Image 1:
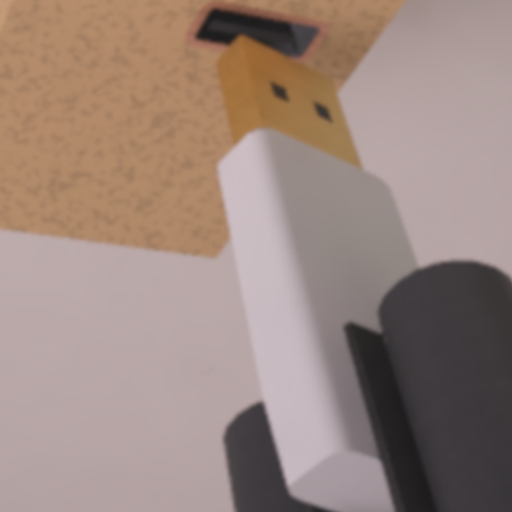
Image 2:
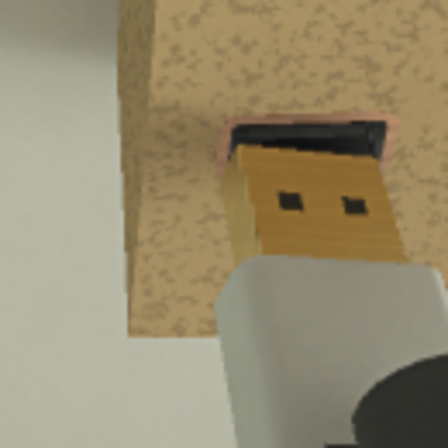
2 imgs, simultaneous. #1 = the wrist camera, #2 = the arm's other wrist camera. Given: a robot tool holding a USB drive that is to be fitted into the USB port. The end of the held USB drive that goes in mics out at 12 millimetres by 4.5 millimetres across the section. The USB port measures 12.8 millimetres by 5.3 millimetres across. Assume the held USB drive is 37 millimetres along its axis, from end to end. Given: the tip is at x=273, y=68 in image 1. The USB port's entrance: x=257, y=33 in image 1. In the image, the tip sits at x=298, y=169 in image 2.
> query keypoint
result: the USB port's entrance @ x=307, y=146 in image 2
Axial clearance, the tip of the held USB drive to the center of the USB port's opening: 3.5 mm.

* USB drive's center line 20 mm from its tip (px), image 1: x=327, y=259
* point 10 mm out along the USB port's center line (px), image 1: x=282, y=119
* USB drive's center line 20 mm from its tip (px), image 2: x=349, y=376
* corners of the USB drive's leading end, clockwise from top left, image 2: x=236, y=142, x=378, y=156, x=356, y=193, x=217, y=181
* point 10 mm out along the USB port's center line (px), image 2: x=325, y=234
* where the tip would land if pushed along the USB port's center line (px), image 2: x=292, y=139
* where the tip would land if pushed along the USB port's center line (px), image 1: x=265, y=40
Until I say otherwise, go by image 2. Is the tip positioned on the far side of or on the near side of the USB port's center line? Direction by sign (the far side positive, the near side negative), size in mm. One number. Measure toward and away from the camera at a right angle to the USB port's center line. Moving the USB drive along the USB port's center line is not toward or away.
-1.1
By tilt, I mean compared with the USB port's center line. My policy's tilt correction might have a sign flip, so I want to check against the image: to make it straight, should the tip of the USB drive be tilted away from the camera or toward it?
The tip should be tilted away from the camera.
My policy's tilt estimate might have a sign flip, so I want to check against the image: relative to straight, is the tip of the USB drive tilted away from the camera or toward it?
The tip is tilted toward the camera.
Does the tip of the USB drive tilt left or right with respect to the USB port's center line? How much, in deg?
left, 2°
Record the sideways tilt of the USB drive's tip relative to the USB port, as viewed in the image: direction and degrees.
Left, 2°
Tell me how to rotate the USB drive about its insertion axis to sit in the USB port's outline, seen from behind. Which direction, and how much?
Counterclockwise, 14 degrees
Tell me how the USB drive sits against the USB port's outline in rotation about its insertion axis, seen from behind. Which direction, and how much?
Clockwise, 14 degrees
